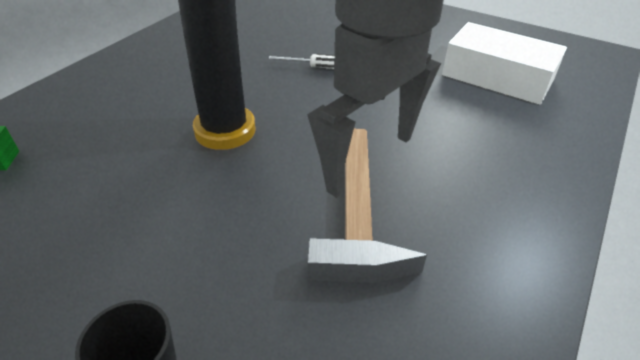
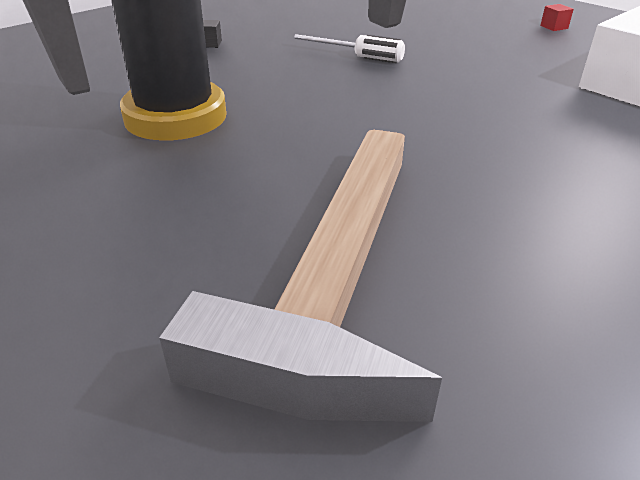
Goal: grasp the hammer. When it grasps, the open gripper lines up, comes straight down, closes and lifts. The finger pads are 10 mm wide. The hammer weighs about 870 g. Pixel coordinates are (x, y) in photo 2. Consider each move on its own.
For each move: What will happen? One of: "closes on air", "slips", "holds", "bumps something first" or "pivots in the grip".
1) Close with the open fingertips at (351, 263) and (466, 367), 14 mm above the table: bumps something first
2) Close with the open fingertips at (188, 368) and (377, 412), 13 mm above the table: bumps something first
